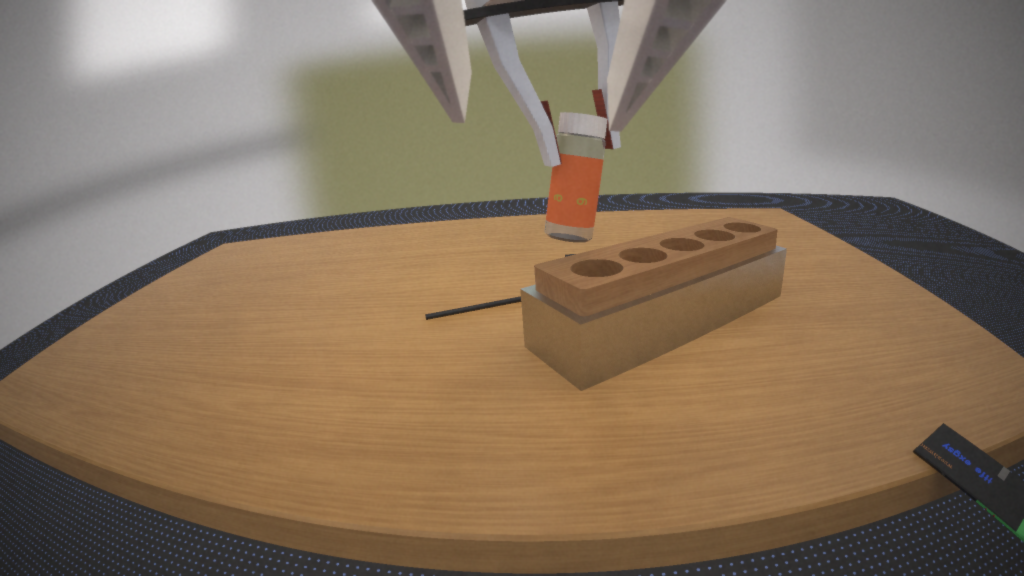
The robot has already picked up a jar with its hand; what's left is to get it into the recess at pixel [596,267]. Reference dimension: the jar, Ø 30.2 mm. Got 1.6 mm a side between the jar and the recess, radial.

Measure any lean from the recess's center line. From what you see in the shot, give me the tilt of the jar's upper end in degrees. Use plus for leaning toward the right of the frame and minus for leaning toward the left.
10°
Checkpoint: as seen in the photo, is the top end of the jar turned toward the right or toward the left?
right
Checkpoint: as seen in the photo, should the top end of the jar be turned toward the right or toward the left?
left
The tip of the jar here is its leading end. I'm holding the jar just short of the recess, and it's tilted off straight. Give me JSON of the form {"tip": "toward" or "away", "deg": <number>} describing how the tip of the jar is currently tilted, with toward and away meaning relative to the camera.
{"tip": "toward", "deg": 5}
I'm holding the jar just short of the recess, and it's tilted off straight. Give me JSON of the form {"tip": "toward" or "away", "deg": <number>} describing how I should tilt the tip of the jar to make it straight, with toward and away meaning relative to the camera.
{"tip": "away", "deg": 5}
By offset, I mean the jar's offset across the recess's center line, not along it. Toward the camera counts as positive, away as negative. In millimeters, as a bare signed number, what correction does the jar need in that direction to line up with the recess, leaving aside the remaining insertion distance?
6.2
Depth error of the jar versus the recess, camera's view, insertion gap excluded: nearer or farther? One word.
farther
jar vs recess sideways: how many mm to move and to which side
17.6 mm, right
